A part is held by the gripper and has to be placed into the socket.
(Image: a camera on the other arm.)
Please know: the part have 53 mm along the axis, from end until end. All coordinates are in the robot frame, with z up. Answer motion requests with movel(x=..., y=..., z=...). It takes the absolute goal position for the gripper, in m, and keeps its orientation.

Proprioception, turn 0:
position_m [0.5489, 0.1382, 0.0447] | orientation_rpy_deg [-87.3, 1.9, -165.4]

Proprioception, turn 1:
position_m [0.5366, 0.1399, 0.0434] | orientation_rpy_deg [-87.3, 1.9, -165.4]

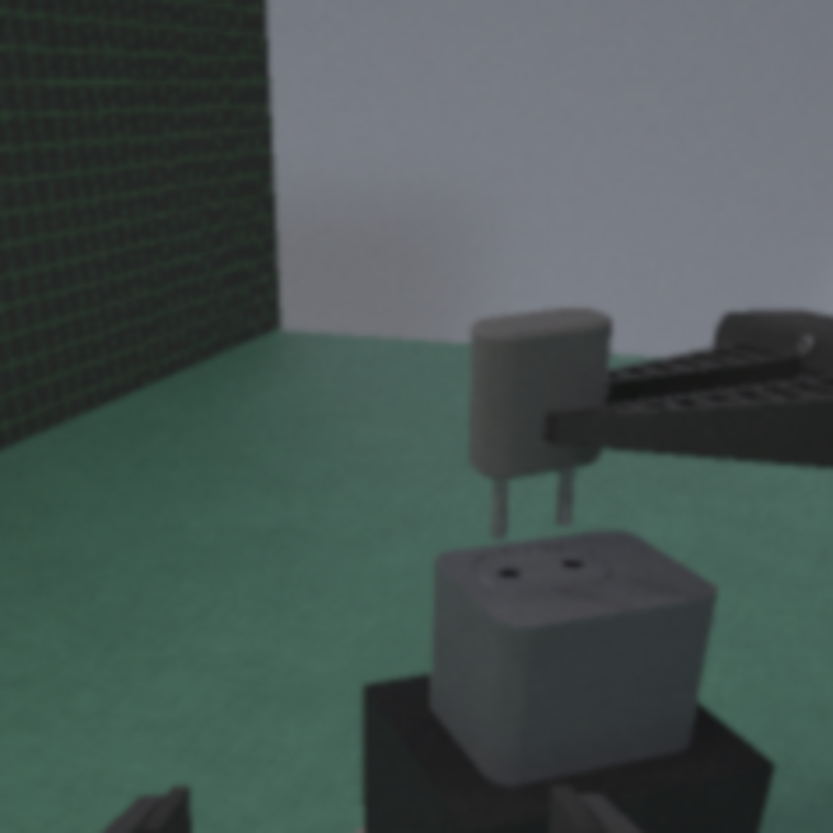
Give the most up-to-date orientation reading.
[-87.3, 1.9, -165.4]

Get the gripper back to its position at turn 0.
movel(x=0.5489, y=0.1382, z=0.0447)
